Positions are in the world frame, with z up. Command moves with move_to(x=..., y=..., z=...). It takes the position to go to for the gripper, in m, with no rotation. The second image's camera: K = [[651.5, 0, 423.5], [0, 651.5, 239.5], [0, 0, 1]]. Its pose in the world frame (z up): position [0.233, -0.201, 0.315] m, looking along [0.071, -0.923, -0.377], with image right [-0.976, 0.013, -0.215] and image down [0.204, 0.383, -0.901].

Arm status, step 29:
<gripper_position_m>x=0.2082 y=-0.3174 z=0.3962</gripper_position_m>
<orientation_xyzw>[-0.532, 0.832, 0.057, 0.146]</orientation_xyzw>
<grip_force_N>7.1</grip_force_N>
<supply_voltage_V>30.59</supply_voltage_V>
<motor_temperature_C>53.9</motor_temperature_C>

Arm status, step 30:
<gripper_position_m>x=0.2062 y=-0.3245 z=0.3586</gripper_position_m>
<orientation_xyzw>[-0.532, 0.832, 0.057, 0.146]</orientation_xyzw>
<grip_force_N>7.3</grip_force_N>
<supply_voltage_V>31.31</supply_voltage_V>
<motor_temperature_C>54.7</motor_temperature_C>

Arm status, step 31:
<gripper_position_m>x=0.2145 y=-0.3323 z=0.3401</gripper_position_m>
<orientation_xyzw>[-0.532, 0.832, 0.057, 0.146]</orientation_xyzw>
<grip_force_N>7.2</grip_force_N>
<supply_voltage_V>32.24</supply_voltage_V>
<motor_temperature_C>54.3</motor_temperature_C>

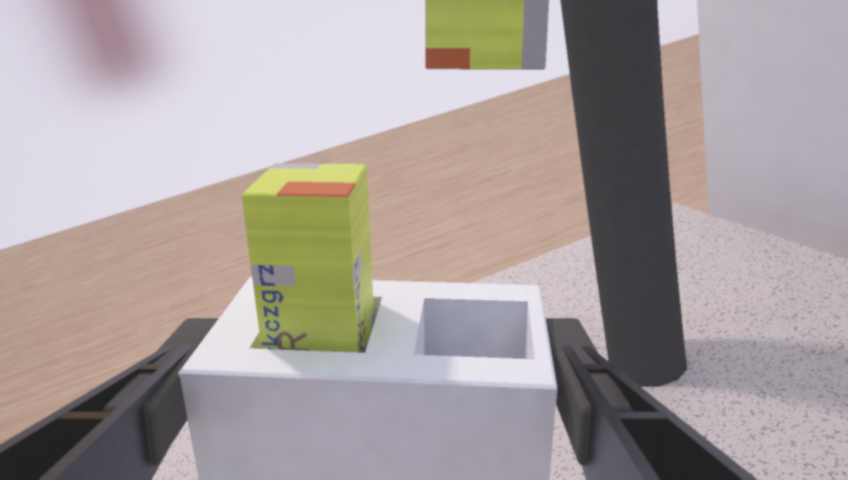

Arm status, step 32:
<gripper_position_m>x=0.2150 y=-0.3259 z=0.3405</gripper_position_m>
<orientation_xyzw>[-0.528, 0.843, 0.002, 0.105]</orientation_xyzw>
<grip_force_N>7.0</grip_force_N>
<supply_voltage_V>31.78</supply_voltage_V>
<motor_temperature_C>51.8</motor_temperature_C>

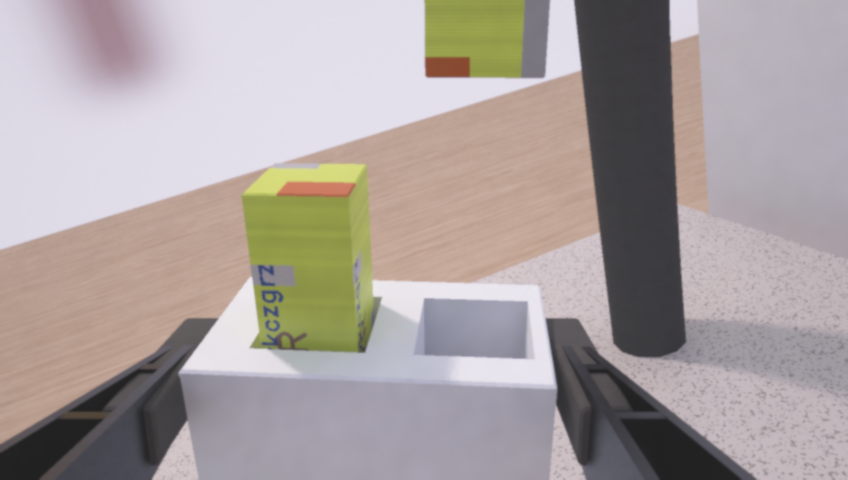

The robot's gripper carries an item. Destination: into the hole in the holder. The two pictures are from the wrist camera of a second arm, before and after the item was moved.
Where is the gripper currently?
x=0.2150 y=-0.3259 z=0.3405

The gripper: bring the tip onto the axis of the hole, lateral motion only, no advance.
move_to(x=0.2159, y=-0.3251, z=0.3407)

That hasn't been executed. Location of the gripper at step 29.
x=0.2082 y=-0.3174 z=0.3962

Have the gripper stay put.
move_to(x=0.2150, y=-0.3259, z=0.3405)
